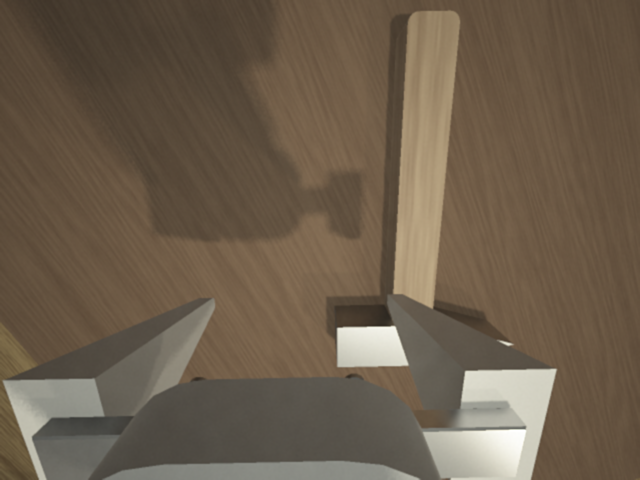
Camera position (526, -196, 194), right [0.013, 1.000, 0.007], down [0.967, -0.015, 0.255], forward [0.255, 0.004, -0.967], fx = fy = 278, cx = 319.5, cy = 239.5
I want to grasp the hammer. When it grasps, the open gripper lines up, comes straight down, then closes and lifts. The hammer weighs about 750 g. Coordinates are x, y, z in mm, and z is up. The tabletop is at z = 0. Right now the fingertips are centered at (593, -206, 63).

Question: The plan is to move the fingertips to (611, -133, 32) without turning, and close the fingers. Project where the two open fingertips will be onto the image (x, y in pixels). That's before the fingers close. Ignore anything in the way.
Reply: (348, 302) and (487, 299)

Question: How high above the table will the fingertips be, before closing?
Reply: 32 mm

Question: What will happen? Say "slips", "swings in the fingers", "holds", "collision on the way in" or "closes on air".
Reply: closes on air

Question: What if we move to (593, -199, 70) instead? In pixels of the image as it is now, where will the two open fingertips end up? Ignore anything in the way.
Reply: (223, 308) and (404, 304)

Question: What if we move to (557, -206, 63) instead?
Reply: (206, 234) and (390, 230)
